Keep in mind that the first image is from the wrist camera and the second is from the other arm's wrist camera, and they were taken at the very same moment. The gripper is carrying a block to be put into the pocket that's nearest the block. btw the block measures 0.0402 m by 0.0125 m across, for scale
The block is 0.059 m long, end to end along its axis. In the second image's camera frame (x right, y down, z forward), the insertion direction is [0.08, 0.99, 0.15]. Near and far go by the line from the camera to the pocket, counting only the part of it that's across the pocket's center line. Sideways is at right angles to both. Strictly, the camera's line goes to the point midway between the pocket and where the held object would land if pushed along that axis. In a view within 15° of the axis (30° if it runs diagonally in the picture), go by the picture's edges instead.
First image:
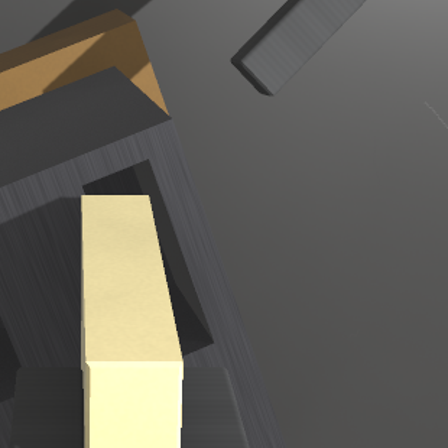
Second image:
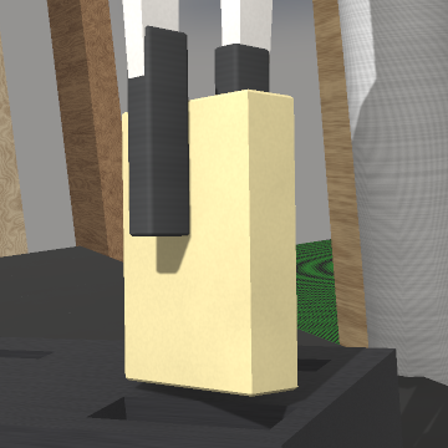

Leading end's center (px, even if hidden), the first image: [113, 292]
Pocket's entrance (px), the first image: [149, 266]
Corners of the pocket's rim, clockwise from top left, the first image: [81, 185], [148, 158], [214, 343], [151, 369]
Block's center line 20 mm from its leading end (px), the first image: [118, 347]
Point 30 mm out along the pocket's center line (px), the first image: [193, 336]
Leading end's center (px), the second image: [207, 384]
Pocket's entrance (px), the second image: [191, 412]
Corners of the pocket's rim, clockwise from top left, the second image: [85, 417], [124, 396], [299, 406], [269, 430]
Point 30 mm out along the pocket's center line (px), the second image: [175, 265]
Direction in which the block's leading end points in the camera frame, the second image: [0.01, 1.00, -0.01]
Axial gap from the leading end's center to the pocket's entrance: 0.31 cm
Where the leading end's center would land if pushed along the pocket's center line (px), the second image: [209, 398]
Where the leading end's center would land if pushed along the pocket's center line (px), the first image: [110, 285]

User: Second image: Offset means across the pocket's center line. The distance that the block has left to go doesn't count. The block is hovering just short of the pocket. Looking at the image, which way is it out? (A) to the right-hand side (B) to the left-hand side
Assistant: A

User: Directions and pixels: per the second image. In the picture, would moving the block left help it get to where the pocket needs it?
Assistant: Yes

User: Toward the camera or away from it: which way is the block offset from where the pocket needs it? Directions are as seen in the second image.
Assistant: Away

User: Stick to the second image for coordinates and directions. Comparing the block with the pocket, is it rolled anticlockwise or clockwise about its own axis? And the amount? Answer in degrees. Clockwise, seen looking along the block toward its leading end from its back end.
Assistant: 19.7 degrees clockwise

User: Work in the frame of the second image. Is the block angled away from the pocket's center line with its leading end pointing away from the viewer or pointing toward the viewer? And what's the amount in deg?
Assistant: 8.4 degrees toward

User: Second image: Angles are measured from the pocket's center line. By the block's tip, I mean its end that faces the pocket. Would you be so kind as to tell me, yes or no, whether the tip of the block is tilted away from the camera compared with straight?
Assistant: No

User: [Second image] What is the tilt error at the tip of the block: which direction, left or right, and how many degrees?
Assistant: Left, 5.0°
